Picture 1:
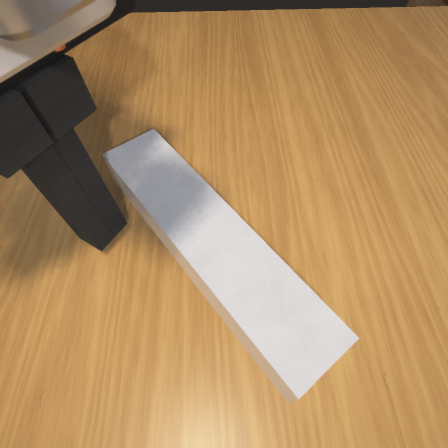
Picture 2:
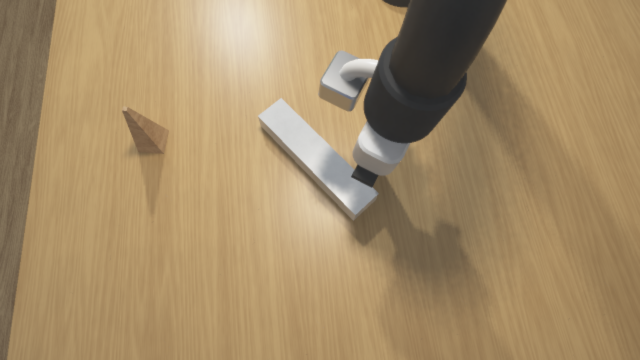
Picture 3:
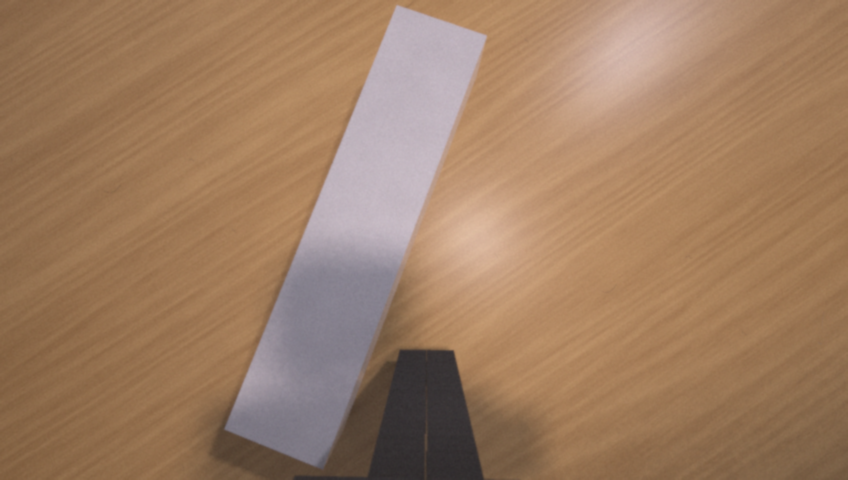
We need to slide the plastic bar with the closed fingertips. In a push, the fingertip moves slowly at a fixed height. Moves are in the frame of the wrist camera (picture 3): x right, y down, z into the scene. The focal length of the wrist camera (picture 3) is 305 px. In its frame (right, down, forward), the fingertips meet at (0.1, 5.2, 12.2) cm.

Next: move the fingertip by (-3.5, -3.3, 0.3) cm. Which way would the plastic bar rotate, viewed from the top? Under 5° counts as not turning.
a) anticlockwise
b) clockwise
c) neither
b

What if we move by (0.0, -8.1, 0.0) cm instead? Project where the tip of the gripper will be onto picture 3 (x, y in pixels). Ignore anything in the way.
(426, 169)
